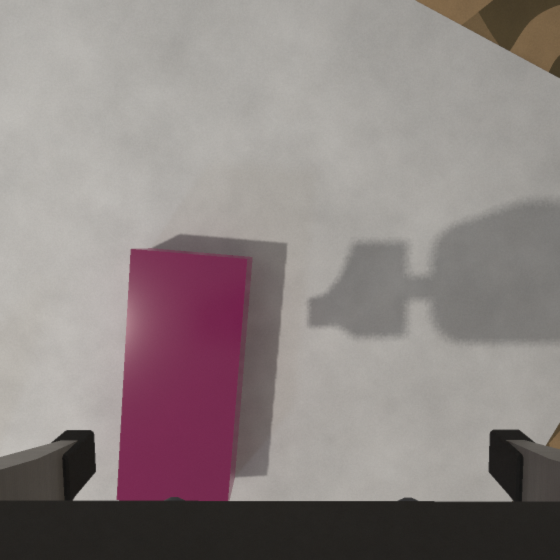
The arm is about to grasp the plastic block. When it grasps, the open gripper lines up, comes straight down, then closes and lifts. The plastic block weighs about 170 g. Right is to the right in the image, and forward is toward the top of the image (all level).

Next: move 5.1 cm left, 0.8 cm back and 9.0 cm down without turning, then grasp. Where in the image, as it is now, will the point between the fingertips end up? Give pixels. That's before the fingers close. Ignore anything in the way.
[183, 378]

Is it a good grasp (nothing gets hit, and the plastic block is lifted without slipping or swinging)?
Yes.

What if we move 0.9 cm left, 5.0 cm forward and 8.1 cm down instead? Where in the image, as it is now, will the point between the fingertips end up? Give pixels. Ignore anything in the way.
[270, 258]

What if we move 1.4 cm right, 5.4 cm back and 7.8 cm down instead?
[318, 482]

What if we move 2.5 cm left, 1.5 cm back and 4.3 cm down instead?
[223, 435]

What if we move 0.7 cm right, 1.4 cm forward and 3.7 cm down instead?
[310, 362]
